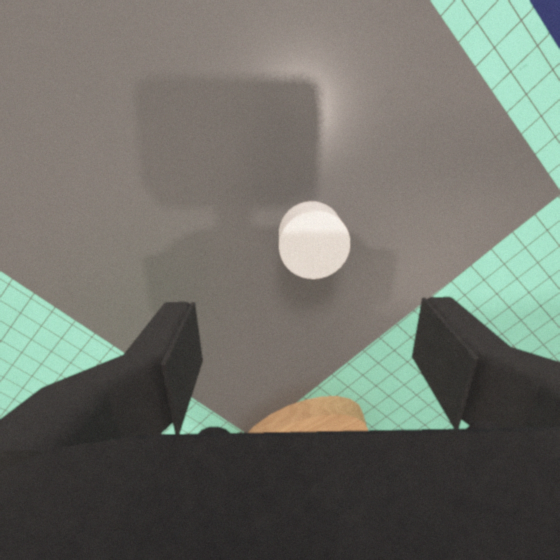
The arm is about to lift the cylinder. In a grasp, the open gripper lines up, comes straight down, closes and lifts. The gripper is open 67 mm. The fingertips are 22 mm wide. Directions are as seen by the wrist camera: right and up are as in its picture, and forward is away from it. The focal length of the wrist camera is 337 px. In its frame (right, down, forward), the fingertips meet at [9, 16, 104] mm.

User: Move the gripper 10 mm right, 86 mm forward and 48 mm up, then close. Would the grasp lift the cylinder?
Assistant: Yes
